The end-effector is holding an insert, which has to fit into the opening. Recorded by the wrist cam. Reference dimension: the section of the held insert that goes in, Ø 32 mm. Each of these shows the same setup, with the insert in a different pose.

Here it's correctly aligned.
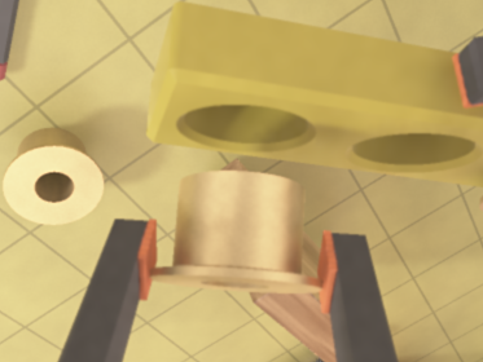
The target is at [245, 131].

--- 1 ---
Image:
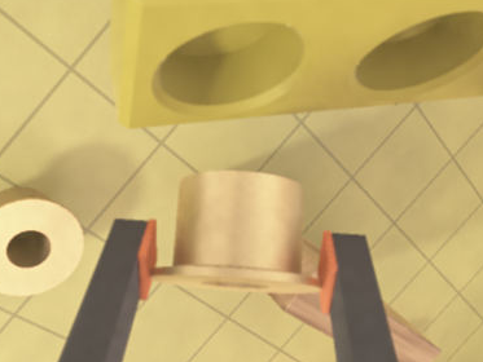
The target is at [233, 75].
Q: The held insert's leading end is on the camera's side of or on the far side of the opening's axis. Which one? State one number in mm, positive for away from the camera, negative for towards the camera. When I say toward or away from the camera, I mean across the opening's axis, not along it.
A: 27.9
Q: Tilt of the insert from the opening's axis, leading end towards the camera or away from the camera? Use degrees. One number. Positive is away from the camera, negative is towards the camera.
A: -5
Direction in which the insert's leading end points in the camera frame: [0.07, -0.98, 0.19]
